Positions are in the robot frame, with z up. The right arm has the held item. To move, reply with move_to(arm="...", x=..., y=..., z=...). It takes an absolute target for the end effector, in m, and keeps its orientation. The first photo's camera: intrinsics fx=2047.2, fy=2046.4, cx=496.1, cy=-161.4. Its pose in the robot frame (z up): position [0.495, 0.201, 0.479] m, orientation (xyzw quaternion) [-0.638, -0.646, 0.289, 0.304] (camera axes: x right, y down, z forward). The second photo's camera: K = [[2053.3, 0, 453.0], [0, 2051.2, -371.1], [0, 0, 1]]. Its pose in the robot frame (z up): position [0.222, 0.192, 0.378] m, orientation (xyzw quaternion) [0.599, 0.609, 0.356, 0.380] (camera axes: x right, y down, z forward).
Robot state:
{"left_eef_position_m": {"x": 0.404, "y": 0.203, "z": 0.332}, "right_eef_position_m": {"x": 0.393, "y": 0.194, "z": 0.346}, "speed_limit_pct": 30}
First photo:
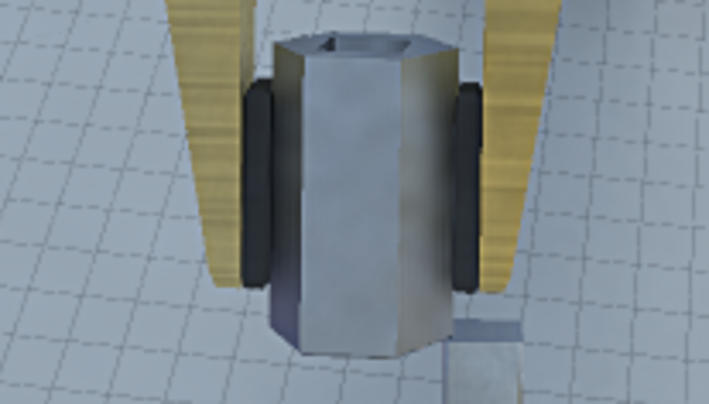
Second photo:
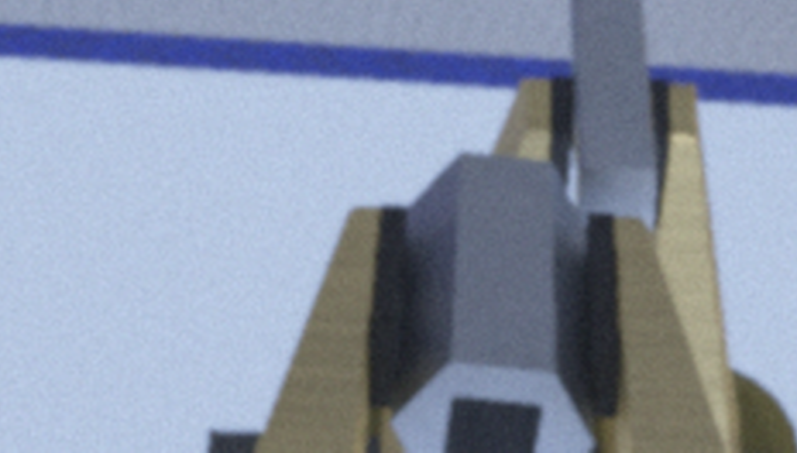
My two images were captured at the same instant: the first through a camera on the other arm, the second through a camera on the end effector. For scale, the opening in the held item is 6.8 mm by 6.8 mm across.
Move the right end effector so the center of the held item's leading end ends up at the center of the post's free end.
move_to(arm="right", x=0.392, y=0.204, z=0.345)
